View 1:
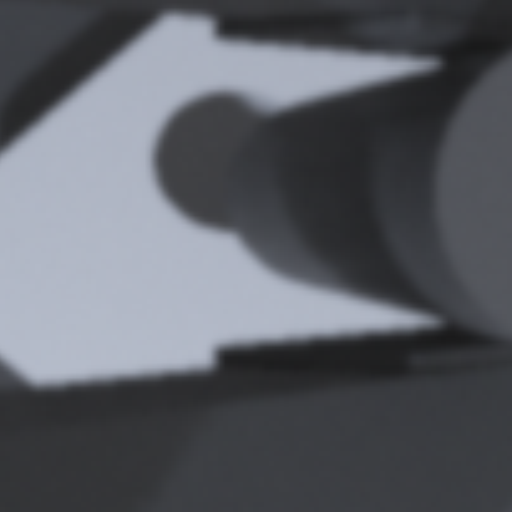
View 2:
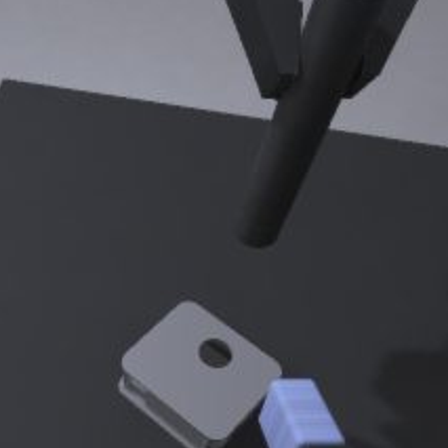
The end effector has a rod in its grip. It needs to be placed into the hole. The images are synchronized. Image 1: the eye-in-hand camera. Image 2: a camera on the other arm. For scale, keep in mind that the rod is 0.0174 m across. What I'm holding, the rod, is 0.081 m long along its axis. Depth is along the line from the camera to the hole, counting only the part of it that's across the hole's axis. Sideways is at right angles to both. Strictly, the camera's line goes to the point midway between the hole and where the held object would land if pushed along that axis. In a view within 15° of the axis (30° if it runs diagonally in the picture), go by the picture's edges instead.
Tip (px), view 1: (333, 192)
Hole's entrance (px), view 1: (235, 161)
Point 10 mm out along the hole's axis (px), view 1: (246, 159)
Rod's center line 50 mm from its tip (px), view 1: (466, 192)
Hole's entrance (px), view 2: (215, 353)
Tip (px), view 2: (255, 230)
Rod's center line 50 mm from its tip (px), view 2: (307, 104)
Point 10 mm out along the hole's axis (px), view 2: (220, 342)
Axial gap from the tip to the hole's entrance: 85.6 mm
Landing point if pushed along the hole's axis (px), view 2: (207, 349)
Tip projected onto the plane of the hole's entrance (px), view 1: (216, 192)
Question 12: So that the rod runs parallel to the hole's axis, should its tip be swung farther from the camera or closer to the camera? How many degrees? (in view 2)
0 degrees
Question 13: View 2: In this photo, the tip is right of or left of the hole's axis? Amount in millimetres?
Left, 4.8 mm
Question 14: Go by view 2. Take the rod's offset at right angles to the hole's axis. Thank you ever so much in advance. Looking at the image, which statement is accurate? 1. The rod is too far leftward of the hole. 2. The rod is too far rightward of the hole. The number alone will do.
1
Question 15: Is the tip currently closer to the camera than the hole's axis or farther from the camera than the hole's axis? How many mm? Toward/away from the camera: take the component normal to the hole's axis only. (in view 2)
Farther, 0.3 mm
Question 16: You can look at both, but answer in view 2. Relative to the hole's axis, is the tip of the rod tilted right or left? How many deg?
0 degrees
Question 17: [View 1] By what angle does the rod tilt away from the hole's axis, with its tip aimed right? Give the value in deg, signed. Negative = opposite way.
0
